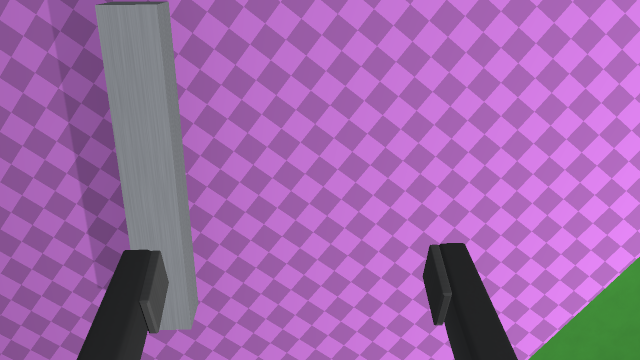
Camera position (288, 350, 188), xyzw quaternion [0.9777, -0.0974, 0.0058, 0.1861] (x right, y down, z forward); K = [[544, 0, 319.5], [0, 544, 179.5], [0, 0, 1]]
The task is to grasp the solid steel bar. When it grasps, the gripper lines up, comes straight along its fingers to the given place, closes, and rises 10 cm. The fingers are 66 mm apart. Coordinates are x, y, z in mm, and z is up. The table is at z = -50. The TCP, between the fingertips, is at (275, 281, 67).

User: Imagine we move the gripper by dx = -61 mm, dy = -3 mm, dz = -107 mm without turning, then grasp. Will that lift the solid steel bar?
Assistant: Yes.

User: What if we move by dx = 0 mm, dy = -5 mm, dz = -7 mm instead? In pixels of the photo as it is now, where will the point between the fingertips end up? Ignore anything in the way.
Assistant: (300, 267)

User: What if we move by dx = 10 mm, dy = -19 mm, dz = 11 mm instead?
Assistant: (353, 344)

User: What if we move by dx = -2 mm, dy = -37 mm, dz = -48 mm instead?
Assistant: (310, 285)

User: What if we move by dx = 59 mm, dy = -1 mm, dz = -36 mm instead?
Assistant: (479, 171)
